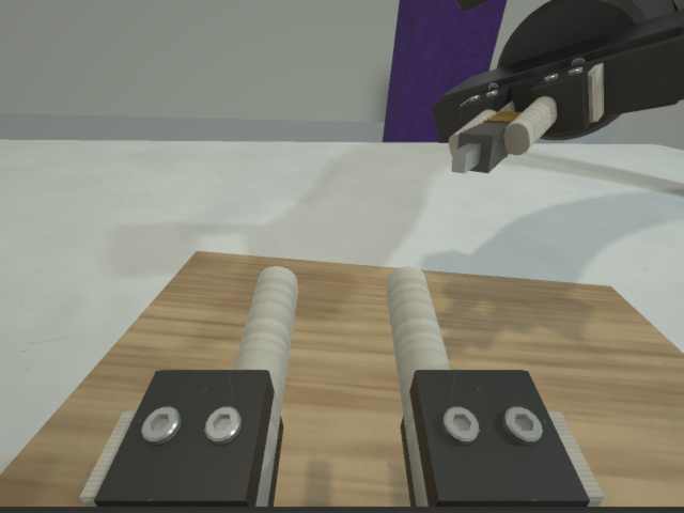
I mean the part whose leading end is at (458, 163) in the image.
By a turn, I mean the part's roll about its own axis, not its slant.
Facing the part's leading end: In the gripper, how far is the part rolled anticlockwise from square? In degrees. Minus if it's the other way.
-14
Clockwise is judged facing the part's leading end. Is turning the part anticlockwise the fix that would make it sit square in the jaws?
yes
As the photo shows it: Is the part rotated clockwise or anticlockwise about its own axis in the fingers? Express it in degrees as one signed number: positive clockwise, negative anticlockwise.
14
